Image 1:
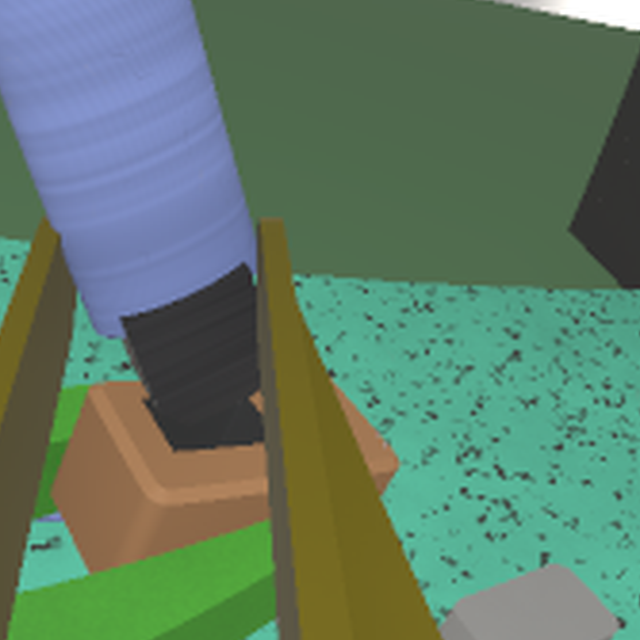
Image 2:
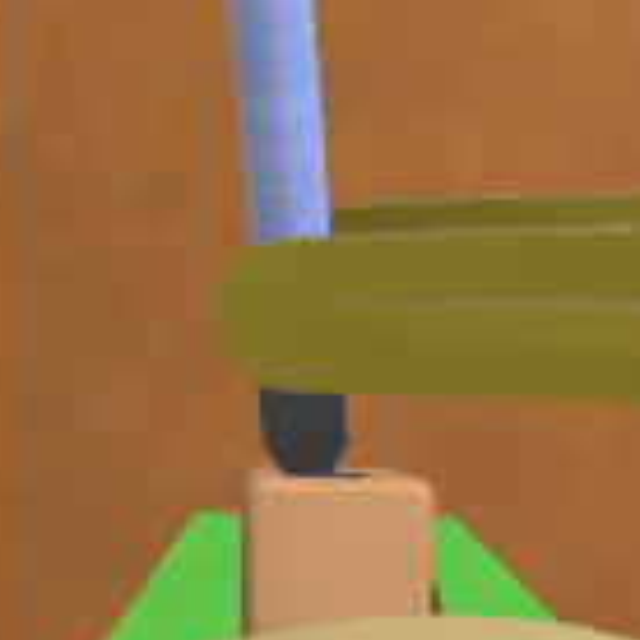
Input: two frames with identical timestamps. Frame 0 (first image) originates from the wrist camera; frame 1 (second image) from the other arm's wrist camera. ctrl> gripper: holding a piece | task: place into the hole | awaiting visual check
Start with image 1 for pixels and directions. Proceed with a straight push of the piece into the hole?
Not yet. Swing the piece's rear end 28 deg right and 18 deg away from the camera, pivoting on its leading end. Roll it 3 deg counterclockwise, as seen from its rear end. Shift the piece 1 mm right and 1 mm toward the camera. Then slide it straight in.

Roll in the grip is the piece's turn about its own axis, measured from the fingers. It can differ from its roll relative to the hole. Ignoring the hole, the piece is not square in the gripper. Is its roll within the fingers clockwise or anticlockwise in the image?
Anticlockwise

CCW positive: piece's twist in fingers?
+24°
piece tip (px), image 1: [214, 395]
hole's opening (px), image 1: [211, 421]
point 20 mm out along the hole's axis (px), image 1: [266, 300]
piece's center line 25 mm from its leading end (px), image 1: [163, 250]
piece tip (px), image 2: [308, 449]
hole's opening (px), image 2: [322, 474]
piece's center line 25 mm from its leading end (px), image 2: [293, 270]
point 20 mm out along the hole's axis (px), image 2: [325, 314]
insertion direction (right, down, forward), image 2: [-0.02, 0.99, 0.13]
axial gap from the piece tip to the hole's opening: 3 mm
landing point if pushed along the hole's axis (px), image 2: [307, 473]
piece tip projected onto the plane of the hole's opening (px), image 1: [207, 411]

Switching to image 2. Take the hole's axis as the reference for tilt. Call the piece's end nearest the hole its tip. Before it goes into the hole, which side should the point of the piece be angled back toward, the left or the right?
It should be angled back toward the left.

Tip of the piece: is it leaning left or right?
Right.

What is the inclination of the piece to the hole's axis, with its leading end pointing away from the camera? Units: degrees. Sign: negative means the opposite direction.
33
